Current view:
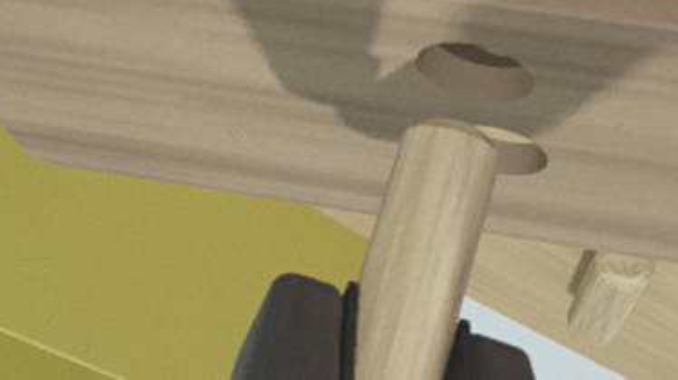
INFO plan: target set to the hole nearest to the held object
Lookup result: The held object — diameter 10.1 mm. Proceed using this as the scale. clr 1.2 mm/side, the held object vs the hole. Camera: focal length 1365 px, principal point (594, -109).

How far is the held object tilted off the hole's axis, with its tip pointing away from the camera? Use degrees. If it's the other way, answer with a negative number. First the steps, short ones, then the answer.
Tip at (455, 133)
20 mm back along its center line: (398, 333)
If it were straight, that would be at (403, 330)
The difference has a component of 3.7 px farther from the camera
At about 3.12 px/mm, that's 3.7 / 3.12 = 1.2 mm
Its back end leans asin(1.2 / 20) = 3° that way, so its tip points closer to the camera
Answer: -3

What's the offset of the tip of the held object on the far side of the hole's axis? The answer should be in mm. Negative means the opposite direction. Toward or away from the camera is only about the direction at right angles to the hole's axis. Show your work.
Tip at (455, 133), hole at (474, 73)
Gap along the axis ≈ 7.5 mm
Pushed straight in, it lands at (473, 67)
Its miss has a component of 5.0 px closer to the camera
Scale that way ≈ 4.35 px/mm
Offset = 5.0 / 4.35 = 1.1 mm
Answer: -1.1

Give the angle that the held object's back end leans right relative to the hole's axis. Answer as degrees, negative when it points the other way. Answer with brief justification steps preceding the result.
Tip at (455, 133)
20 mm back along its center line: (398, 333)
If it were straight, that would be at (403, 330)
The difference has a component of 4.1 px left
At about 10.95 px/mm, that's 4.1 / 10.95 = 0.4 mm
Its back end leans asin(0.4 / 20) = 1° that way, so its tip points right
Answer: -1
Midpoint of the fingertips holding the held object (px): (386, 347)
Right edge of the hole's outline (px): (533, 88)
